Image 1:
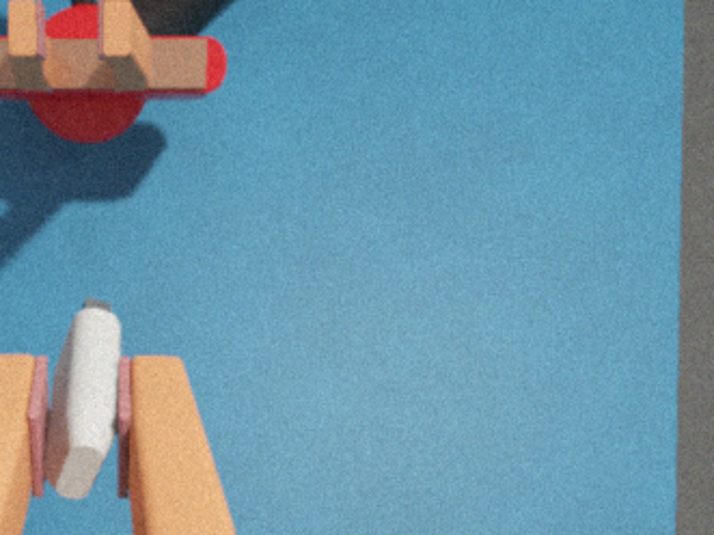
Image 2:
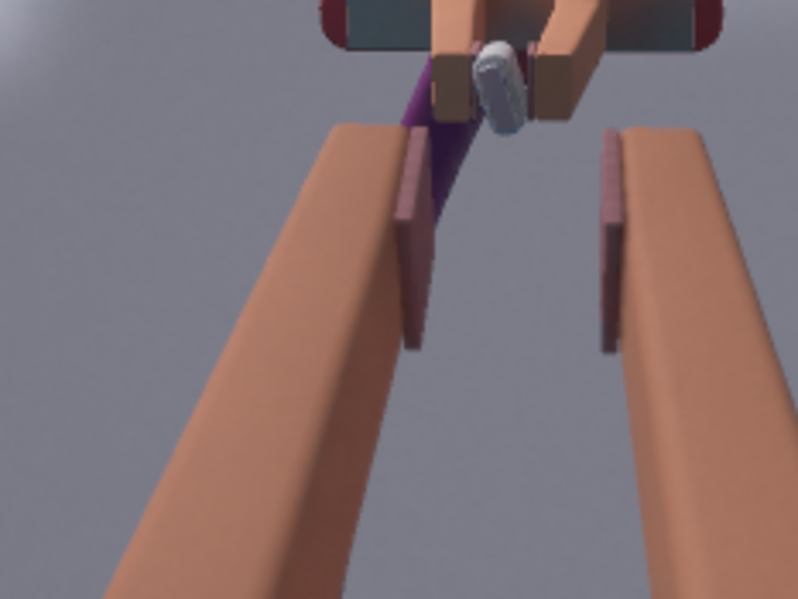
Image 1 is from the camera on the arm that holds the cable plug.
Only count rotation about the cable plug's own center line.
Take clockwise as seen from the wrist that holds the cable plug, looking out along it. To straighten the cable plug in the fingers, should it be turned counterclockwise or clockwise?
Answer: counterclockwise
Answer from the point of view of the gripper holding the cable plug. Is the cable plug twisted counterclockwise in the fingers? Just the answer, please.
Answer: no
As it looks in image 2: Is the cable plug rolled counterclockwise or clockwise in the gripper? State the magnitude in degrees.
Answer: 18° counterclockwise
